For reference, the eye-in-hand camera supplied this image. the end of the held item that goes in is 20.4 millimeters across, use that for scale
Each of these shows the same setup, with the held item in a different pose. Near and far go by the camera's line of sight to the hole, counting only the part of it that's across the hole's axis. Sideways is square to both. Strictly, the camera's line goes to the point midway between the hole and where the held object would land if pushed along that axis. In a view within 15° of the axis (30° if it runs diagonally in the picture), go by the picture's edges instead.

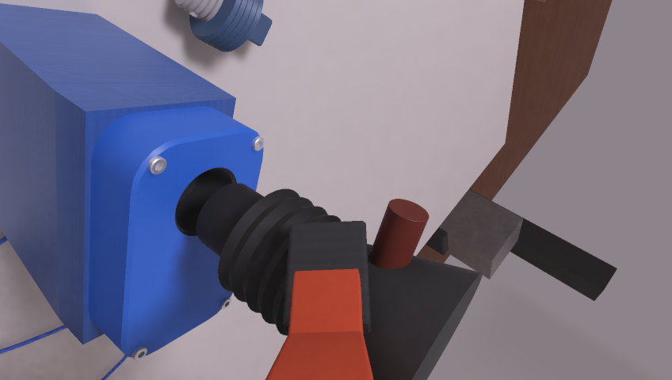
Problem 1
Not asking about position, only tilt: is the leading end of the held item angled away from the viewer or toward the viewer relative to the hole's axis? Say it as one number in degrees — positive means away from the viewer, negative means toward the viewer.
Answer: 0
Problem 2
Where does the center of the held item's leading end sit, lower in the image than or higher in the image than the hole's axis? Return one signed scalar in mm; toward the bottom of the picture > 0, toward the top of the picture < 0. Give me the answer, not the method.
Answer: 0.0
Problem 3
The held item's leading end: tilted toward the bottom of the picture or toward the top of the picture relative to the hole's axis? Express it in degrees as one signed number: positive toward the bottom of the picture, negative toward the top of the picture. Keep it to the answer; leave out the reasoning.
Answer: 0
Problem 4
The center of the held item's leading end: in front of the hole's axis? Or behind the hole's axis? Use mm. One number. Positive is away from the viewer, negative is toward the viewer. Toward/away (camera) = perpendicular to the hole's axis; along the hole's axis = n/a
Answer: 0.0
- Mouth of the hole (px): (207, 202)

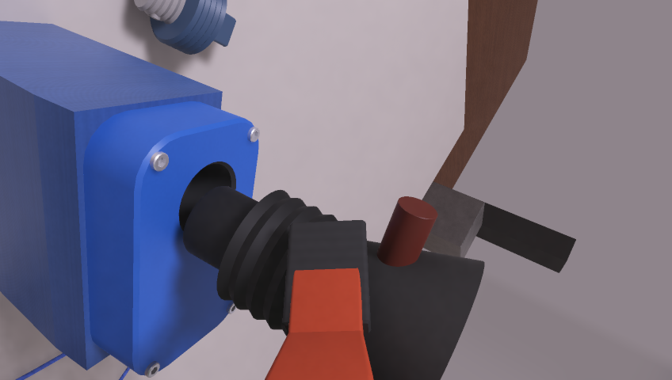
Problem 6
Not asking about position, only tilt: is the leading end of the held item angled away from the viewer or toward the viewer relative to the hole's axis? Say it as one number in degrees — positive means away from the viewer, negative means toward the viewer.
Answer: -6
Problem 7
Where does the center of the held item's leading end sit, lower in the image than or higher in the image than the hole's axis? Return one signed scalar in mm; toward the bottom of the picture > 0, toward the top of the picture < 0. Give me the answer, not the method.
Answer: +4.8
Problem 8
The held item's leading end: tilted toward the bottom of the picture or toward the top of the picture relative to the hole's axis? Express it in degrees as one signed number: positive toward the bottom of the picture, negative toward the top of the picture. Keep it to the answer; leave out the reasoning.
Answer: -3
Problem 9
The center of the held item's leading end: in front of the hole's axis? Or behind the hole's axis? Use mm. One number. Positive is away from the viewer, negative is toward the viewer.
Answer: -1.5
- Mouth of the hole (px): (209, 199)

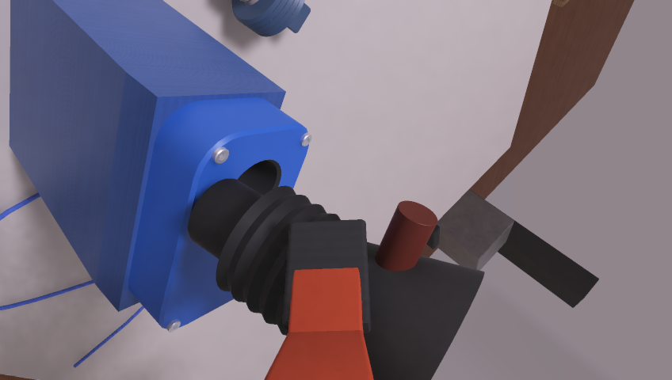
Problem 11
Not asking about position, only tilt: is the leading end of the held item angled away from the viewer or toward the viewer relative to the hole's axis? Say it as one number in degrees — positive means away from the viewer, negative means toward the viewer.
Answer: -3
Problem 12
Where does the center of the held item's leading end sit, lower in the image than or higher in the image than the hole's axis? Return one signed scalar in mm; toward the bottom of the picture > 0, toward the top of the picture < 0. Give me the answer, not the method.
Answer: +11.4
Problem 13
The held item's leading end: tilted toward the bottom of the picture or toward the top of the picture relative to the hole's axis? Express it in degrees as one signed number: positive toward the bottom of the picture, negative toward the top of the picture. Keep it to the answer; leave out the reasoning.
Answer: +7
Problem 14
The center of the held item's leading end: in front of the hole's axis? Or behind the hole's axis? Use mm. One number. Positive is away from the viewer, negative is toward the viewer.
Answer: -12.2
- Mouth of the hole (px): (254, 191)

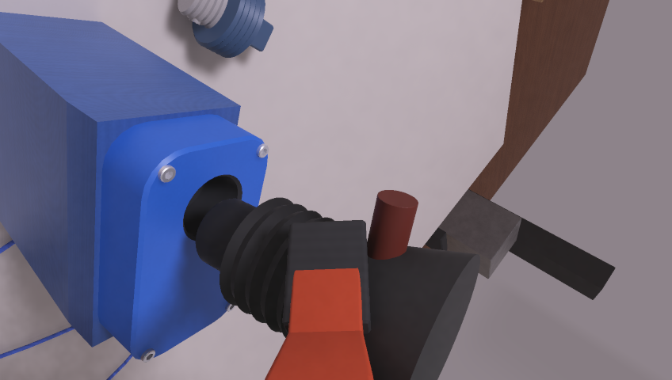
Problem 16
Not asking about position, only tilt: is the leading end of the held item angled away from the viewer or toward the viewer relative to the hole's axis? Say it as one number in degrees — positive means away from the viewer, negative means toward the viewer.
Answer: +4
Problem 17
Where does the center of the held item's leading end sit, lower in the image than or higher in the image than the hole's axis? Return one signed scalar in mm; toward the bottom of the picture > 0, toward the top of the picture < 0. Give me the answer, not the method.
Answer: +3.9
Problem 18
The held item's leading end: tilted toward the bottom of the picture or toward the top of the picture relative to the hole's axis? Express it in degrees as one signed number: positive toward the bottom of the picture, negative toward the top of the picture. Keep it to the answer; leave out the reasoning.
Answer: +6
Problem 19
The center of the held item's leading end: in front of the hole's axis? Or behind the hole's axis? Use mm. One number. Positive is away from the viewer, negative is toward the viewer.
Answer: -0.8
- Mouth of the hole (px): (214, 208)

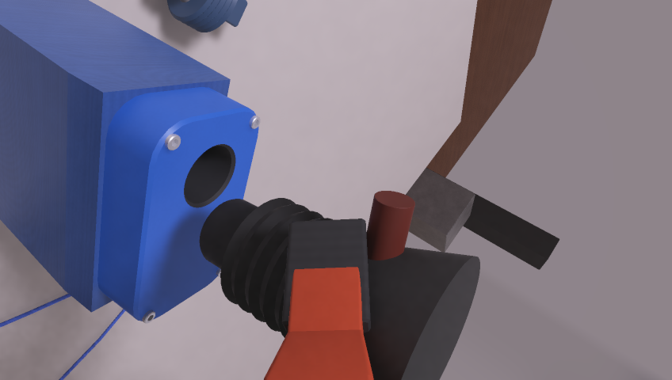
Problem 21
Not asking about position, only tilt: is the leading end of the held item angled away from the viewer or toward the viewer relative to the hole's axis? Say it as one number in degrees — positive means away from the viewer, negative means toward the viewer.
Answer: +12
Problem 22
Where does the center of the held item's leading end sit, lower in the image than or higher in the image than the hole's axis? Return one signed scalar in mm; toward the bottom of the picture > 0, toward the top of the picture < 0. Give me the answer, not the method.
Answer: +11.4
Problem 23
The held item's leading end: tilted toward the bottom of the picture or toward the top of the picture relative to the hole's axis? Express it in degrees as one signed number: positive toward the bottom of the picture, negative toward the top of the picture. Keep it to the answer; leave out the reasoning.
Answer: +3
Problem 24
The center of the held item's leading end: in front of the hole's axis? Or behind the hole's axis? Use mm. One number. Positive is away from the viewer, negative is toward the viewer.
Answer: -3.6
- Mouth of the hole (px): (211, 176)
